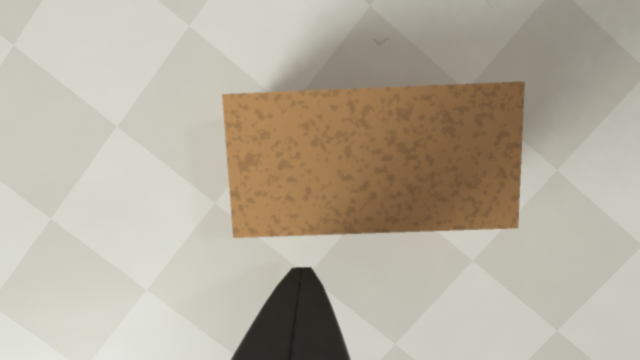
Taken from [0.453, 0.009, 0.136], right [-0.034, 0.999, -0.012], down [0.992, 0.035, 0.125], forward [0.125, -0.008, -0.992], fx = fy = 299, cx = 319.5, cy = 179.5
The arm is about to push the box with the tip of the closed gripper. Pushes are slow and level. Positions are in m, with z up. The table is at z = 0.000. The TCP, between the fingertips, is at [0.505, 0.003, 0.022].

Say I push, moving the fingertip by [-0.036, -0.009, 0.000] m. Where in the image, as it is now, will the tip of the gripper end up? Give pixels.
[281, 182]

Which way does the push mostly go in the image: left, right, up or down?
up

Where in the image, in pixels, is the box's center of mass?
[365, 159]

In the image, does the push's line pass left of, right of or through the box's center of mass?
Left of it

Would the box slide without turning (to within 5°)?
No.

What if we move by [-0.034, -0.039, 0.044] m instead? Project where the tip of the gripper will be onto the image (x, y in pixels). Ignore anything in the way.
[130, 210]

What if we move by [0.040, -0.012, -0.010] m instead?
[274, 346]
